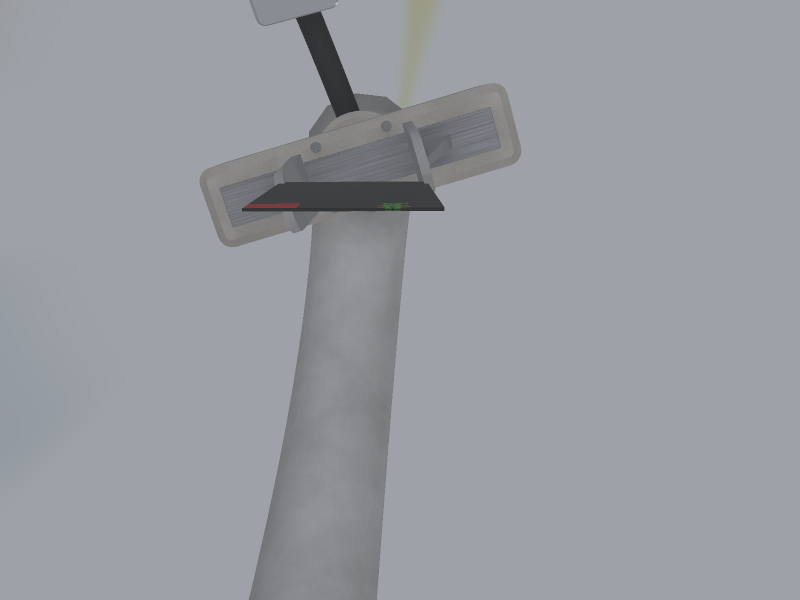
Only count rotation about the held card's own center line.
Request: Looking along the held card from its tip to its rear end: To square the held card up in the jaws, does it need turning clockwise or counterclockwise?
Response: Counterclockwise
